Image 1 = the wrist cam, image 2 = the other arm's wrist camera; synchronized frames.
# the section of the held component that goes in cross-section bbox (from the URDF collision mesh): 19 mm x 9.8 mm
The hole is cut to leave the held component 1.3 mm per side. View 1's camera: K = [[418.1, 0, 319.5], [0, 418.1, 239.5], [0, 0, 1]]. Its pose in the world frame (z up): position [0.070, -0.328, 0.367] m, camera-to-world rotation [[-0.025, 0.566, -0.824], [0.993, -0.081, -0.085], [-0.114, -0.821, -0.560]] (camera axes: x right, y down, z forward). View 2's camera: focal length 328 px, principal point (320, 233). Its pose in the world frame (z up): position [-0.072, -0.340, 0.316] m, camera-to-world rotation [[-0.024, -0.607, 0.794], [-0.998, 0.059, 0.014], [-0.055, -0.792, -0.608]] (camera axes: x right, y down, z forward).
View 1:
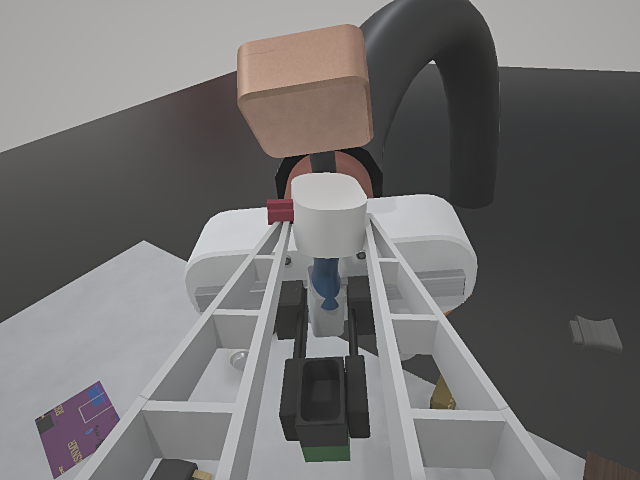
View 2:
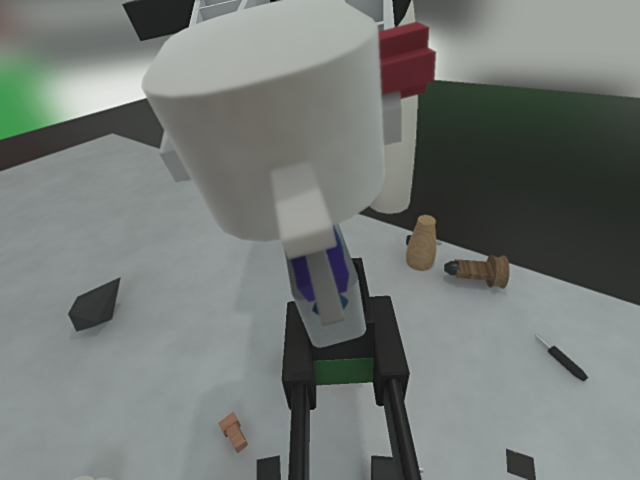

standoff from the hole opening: 13.0 mm
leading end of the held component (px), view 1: (324, 318)
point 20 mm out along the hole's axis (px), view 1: (313, 350)

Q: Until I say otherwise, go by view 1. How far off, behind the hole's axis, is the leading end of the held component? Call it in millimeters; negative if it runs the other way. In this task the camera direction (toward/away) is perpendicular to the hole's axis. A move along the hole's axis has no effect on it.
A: 17.0
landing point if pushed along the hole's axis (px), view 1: (328, 343)
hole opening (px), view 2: (338, 286)
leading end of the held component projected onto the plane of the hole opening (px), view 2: (332, 343)
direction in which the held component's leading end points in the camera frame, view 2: [0.18, 0.70, 0.69]

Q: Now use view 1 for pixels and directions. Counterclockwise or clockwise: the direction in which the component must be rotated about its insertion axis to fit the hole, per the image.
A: clockwise
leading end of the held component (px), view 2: (329, 300)
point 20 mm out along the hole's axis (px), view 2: (335, 220)

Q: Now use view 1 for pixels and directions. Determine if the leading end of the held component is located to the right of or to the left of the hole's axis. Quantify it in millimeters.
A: right, 5.2 mm

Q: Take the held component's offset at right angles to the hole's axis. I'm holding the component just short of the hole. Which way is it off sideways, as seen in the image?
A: Right.
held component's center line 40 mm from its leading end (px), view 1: (327, 207)
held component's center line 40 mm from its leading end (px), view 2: (271, 91)

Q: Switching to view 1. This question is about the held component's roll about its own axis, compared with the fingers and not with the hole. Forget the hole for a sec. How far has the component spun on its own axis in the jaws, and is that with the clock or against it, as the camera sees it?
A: 9 degrees against the clock

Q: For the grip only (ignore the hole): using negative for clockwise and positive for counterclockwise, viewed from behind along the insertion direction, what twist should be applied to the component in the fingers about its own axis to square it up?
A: -9°

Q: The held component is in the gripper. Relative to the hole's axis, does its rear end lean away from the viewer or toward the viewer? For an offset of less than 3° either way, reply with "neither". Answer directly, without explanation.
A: away

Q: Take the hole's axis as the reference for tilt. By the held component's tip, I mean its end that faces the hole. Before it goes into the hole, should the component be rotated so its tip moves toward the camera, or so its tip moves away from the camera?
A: It should be rotated so its tip moves away from the camera.
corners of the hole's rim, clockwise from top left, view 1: (303, 361), (339, 359), (340, 420), (299, 421)

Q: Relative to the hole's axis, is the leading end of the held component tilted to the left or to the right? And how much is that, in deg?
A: left, 8°

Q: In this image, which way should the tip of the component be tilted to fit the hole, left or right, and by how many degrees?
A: Right, 8 degrees
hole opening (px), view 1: (320, 388)

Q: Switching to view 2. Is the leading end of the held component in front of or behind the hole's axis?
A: in front

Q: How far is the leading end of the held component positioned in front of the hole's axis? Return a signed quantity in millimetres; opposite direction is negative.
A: 17.6
